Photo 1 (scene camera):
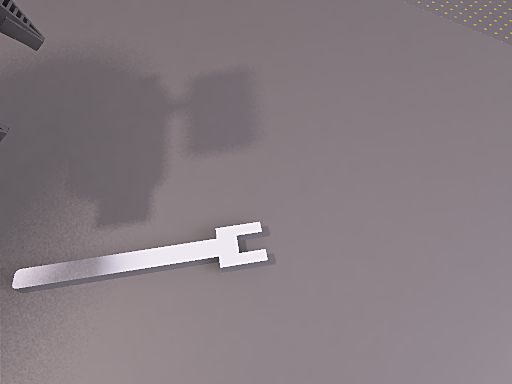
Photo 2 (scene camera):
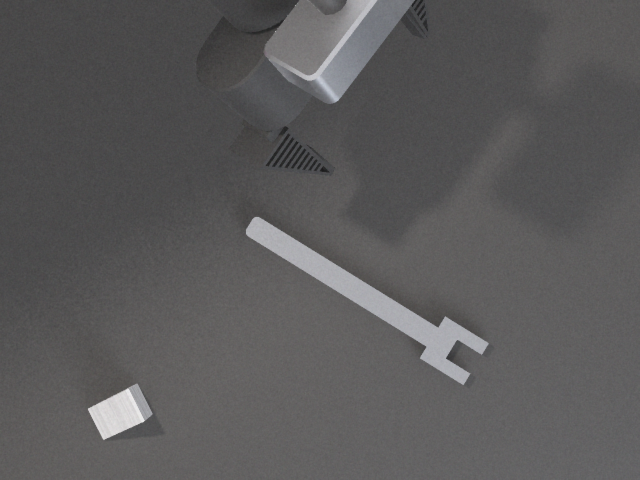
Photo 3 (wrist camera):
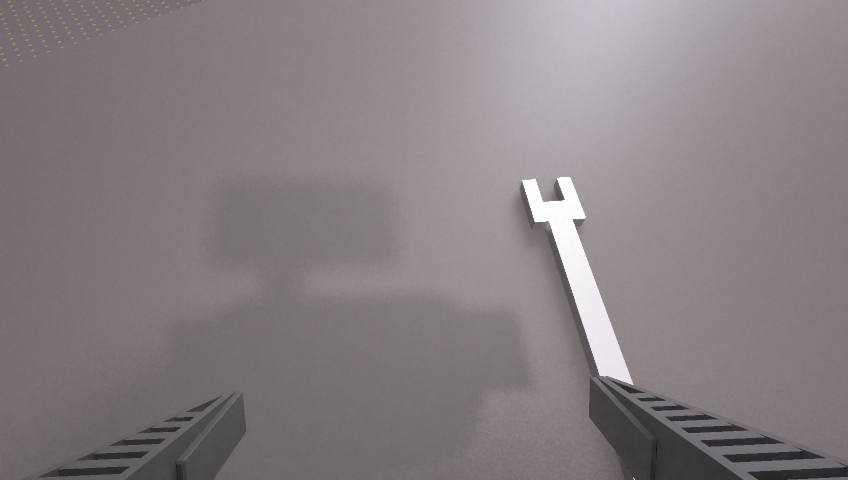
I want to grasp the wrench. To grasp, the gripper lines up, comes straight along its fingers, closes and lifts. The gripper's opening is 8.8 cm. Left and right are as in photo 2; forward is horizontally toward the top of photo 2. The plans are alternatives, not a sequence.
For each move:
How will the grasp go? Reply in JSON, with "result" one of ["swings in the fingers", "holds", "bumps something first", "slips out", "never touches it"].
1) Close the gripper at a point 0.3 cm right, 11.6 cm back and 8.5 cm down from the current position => {"result": "holds"}
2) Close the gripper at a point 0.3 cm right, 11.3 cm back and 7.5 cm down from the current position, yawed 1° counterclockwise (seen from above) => {"result": "never touches it"}
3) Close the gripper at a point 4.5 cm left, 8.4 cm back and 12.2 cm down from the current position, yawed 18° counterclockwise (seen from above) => {"result": "bumps something first"}
